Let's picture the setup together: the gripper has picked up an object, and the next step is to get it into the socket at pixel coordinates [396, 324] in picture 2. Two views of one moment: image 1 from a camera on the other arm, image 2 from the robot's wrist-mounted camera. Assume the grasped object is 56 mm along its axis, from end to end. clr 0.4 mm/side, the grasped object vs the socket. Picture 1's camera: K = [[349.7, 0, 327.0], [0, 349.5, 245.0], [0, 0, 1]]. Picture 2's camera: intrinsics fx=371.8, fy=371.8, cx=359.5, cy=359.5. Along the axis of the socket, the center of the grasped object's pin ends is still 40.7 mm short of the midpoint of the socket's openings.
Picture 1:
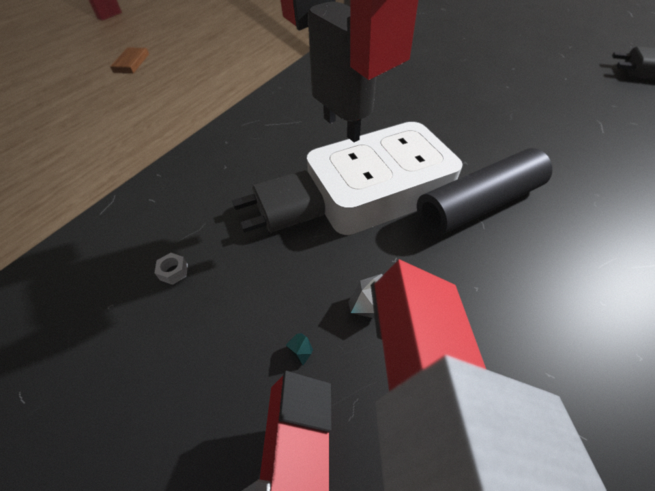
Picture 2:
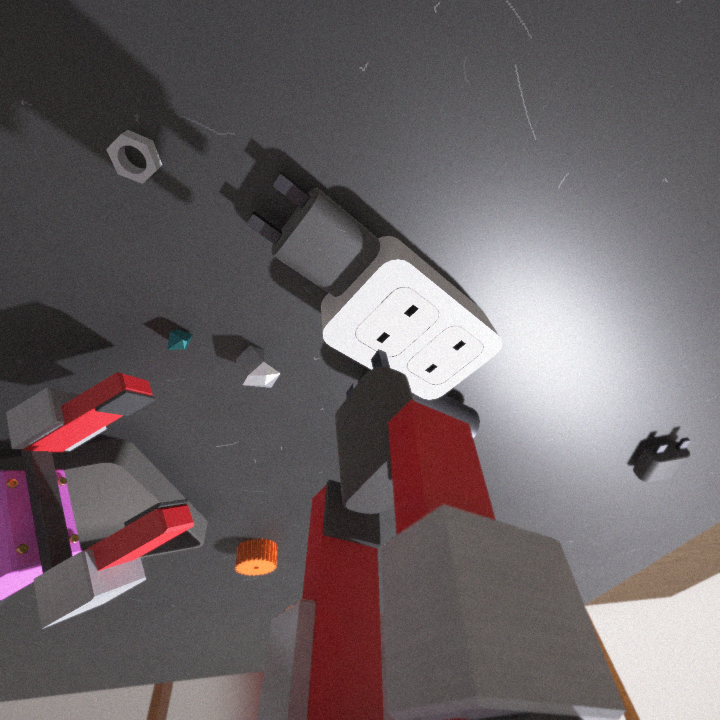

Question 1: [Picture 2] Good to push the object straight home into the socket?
No. Twist the object 11 deg clockwise, as seen from its rear end. Move the object 20.5 mm to the right and 10.6 mm further from the camera. Then guide it straight in.
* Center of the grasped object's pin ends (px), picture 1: (341, 129)
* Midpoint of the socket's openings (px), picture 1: (360, 165)
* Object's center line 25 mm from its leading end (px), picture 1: (341, 86)
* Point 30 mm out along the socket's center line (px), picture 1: (363, 127)
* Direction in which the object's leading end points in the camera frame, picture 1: [0.01, 0.61, 0.79]
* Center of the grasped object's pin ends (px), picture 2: (365, 372)
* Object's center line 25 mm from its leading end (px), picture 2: (373, 415)
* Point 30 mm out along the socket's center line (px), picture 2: (408, 361)
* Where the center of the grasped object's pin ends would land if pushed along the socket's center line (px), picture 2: (355, 318)
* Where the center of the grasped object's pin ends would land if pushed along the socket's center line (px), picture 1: (339, 184)
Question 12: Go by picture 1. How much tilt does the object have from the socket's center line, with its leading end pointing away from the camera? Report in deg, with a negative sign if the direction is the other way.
0
